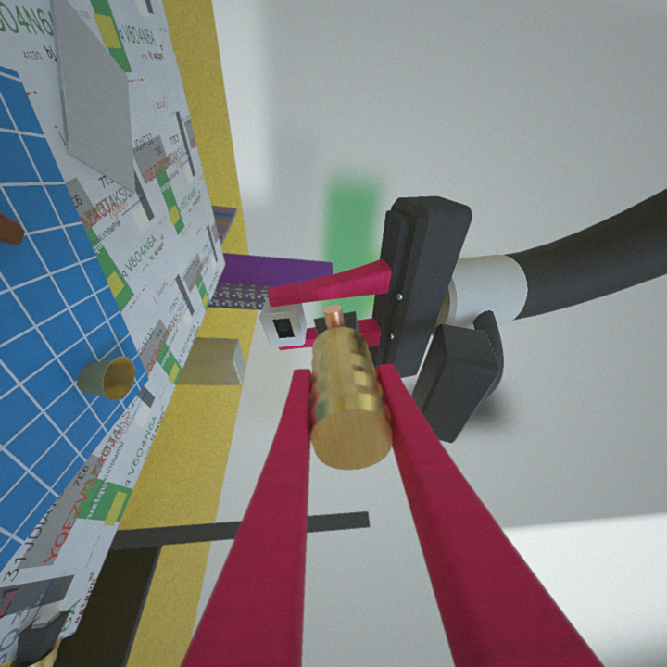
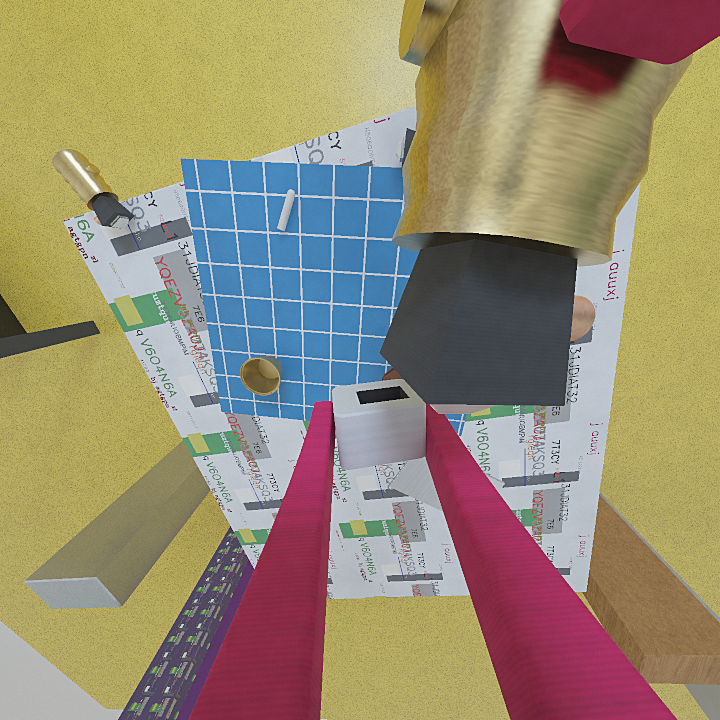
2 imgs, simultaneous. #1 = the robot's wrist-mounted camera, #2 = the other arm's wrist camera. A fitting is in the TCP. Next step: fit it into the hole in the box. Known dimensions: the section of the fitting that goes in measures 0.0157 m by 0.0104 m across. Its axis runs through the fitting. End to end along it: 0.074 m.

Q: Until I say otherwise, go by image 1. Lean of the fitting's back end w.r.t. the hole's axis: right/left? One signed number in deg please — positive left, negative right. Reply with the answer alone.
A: -1

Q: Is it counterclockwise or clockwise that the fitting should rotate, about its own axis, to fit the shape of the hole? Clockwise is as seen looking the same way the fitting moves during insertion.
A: clockwise

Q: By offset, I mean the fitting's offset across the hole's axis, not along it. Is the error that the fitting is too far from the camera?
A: No

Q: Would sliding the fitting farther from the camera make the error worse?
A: No

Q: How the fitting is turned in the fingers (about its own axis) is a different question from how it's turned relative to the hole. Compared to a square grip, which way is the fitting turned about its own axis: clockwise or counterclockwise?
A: counterclockwise

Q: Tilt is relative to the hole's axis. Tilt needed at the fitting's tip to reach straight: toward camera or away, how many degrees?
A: Toward, 12°

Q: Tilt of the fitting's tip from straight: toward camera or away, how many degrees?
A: Away, 12°

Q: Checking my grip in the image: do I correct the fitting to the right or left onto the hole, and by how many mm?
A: Left, 32.4 mm

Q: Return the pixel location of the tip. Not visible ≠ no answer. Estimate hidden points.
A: [337, 328]

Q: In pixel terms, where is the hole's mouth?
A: [283, 328]

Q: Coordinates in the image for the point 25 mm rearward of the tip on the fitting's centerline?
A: [340, 352]

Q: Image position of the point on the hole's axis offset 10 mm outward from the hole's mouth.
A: [281, 339]

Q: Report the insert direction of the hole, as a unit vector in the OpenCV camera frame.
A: [0.00, -0.66, 0.75]

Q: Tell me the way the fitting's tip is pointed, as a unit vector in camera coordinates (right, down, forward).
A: [-0.05, -0.50, 0.87]

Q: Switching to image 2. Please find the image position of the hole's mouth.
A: [381, 394]

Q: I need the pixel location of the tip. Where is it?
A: [448, 408]

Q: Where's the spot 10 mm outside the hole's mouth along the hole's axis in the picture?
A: [379, 366]

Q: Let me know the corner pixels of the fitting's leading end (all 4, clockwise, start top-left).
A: [427, 402], [456, 403], [469, 414], [438, 414]

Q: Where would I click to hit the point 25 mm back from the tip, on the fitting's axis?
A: [482, 276]

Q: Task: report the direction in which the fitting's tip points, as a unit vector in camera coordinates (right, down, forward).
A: [-0.13, 0.94, 0.30]

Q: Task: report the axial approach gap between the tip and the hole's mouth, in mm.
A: 11.0

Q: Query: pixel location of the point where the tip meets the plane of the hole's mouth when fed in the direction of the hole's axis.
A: [447, 455]

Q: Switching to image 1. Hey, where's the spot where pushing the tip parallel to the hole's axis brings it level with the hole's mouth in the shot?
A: [337, 316]
